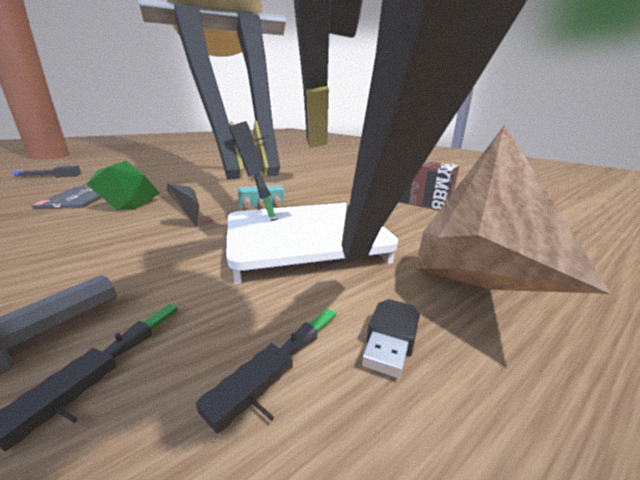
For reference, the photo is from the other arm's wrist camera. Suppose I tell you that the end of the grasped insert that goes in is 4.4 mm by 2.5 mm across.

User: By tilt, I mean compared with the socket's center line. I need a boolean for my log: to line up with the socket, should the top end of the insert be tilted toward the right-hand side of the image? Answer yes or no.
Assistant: yes
